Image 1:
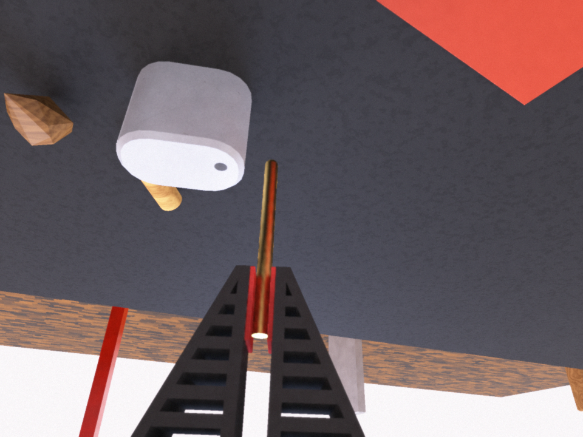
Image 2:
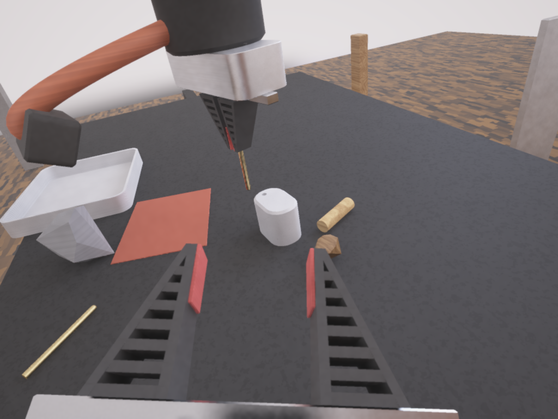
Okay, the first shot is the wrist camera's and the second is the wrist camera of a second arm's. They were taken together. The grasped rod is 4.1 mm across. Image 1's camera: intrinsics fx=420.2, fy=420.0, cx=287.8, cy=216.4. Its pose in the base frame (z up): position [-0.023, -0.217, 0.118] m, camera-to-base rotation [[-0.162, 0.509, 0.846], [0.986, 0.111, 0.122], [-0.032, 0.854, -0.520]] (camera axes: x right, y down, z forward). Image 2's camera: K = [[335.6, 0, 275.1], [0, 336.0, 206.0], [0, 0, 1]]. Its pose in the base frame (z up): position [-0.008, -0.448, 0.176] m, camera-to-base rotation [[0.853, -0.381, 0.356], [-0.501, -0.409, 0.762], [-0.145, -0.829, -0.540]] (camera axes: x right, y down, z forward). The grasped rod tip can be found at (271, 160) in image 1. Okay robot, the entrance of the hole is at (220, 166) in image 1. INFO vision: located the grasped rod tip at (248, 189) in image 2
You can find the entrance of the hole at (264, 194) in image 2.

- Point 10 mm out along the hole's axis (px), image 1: (217, 191)
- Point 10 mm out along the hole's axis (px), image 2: (262, 184)
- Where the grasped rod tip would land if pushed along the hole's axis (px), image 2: (248, 190)
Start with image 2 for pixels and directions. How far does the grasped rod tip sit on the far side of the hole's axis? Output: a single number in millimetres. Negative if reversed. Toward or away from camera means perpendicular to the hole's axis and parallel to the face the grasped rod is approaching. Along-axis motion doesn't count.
12.4
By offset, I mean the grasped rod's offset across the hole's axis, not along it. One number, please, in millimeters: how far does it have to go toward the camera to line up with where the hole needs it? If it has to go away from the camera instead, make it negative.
+12.4 mm
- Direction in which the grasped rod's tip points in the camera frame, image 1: [0.03, -0.85, 0.52]
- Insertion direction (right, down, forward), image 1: [0.03, -0.85, 0.52]
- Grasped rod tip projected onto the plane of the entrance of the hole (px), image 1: (271, 160)
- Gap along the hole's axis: 0.1 mm
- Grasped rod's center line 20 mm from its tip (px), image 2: (244, 169)
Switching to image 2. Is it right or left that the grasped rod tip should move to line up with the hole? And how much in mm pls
12.2 mm right
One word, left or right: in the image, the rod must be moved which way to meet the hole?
right
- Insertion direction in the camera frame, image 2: [0.14, 0.83, 0.54]
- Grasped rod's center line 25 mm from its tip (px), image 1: (267, 228)
